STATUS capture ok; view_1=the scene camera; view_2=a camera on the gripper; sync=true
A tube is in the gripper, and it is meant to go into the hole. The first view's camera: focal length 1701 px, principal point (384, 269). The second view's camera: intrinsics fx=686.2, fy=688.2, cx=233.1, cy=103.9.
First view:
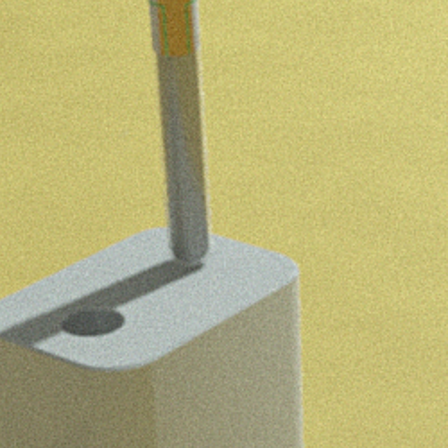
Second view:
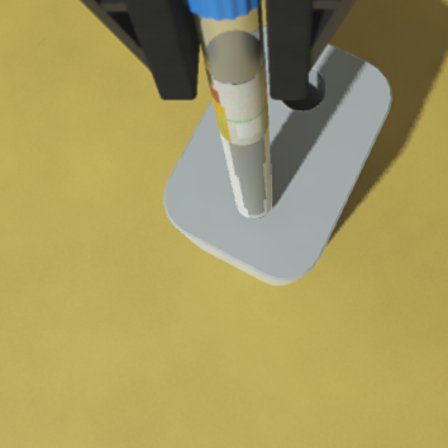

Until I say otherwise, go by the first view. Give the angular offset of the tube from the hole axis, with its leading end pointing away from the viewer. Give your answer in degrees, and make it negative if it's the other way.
9
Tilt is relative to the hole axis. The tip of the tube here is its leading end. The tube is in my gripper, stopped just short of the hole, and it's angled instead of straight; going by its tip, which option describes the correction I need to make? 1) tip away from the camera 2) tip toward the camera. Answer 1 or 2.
2
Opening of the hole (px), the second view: (302, 87)
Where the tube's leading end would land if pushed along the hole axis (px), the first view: (191, 262)
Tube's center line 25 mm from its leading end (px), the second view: (249, 168)
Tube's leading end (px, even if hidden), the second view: (254, 201)
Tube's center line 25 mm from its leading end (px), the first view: (183, 157)
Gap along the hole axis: 2 mm
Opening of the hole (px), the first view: (92, 322)
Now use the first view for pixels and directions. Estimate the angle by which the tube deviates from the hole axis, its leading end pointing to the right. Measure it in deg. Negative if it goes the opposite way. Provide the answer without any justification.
1
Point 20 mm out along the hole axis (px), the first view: (85, 233)
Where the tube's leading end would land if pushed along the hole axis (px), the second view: (254, 202)
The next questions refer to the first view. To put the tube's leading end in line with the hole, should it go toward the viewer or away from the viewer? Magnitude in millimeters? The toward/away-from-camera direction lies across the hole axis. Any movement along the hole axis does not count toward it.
27 mm toward
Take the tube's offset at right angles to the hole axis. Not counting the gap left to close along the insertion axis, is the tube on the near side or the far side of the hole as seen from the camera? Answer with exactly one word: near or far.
far
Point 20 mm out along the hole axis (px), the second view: (306, 63)
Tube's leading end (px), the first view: (190, 255)
